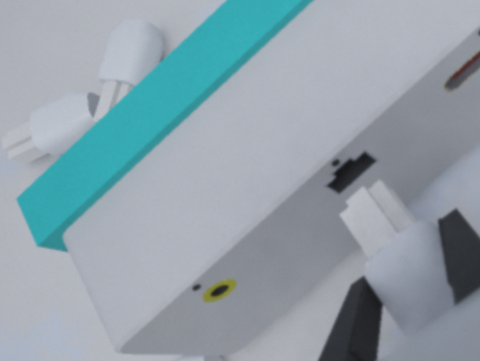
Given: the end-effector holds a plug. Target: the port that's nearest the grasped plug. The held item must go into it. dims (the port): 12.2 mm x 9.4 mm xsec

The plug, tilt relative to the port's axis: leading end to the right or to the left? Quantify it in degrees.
Right, 1°

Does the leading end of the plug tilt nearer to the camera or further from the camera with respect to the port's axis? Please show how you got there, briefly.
If it were straight, the plug would be seen about 64° from end-on
It's seen about 56° from end-on
Its back end leans 64 - 56 = 8° nearer to the camera, so its leading end points further from the camera
=> Further

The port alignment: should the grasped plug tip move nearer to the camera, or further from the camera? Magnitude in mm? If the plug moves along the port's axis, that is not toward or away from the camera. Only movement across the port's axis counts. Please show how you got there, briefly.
Leading end at [366, 201], port at [351, 173]
Gap along the axis ≈ 12.1 mm
Pushed straight in, it lands at [337, 163]
Its miss has a component of 16.2 px nearer to the camera
Scale that way ≈ 2.16 px/mm
Offset = 16.2 / 2.16 = 7.5 mm
=> Further, 7.5 mm
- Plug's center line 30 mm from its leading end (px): [441, 305]
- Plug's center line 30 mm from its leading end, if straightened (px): [447, 308]
